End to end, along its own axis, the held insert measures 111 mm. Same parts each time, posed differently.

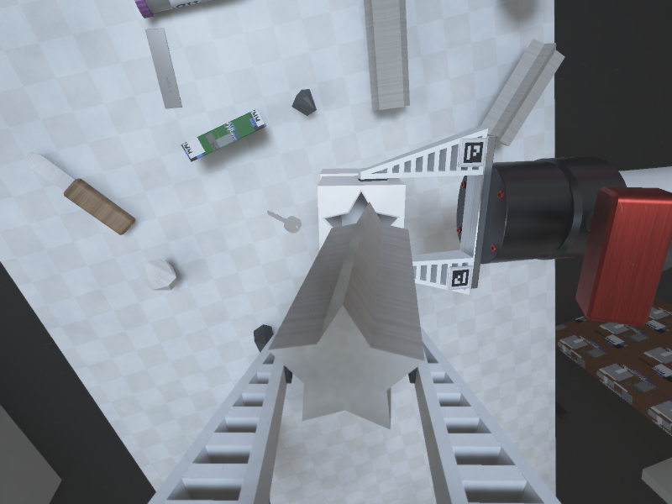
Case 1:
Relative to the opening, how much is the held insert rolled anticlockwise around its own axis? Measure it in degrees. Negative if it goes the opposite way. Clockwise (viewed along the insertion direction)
0

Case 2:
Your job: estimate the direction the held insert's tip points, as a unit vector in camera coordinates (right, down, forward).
[0.15, -0.37, 0.92]

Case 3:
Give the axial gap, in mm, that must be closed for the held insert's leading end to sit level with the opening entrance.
13 mm

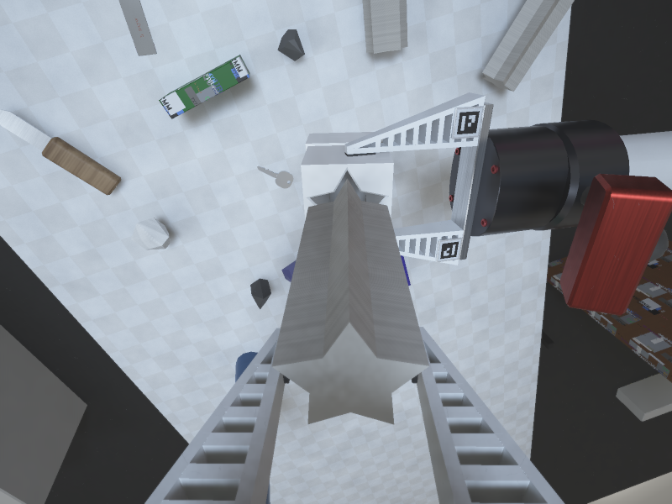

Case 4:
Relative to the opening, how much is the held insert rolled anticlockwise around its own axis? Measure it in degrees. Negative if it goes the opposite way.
0

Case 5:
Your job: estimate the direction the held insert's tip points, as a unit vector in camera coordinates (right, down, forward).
[0.02, -0.50, 0.87]

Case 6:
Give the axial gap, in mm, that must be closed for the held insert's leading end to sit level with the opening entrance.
12 mm

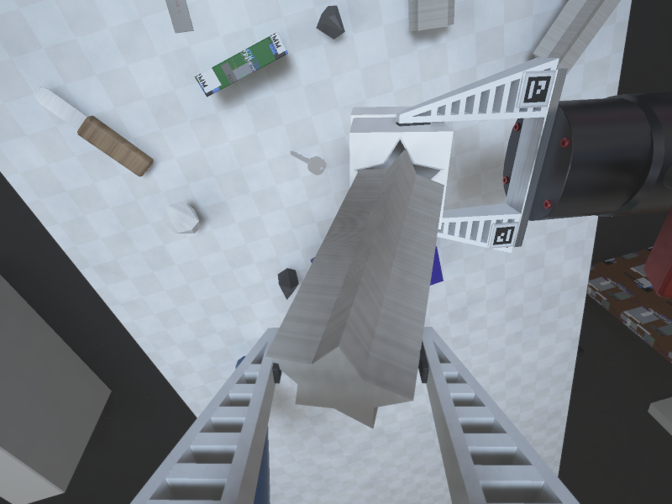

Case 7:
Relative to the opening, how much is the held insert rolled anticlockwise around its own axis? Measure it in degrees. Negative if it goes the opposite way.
-6

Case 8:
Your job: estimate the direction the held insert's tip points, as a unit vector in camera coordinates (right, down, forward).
[0.29, -0.64, 0.71]

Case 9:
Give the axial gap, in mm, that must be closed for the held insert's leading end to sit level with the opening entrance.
8 mm

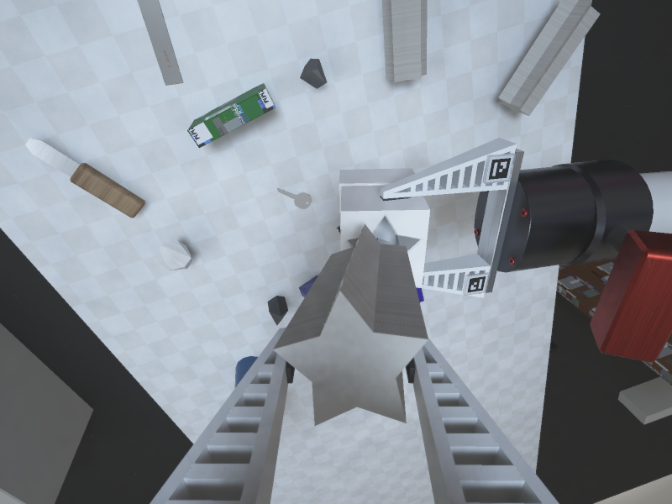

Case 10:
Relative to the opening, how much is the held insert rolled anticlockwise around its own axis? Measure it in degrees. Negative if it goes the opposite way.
8

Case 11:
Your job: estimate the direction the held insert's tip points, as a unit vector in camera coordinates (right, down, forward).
[0.14, -0.23, 0.96]

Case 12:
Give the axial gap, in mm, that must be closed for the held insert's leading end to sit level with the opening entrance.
12 mm
